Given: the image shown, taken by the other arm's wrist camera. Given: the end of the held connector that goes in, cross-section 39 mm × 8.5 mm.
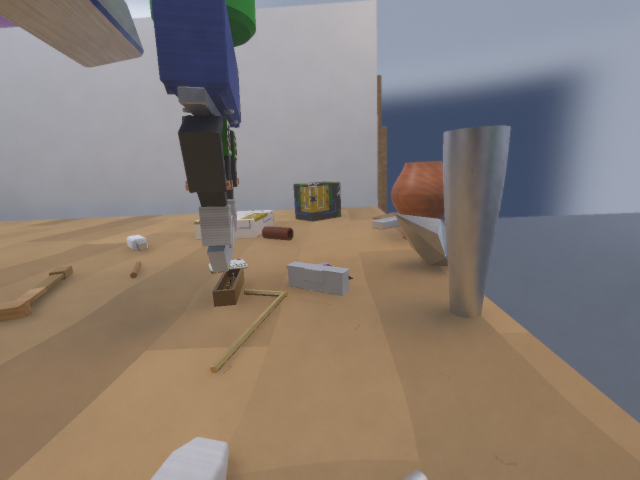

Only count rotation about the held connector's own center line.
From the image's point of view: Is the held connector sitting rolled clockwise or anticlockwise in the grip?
Clockwise

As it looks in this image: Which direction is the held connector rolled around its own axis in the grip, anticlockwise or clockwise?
Clockwise

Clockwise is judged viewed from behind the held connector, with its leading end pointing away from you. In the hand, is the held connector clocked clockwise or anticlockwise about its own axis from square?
Clockwise

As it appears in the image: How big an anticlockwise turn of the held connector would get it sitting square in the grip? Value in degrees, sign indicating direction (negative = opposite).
6
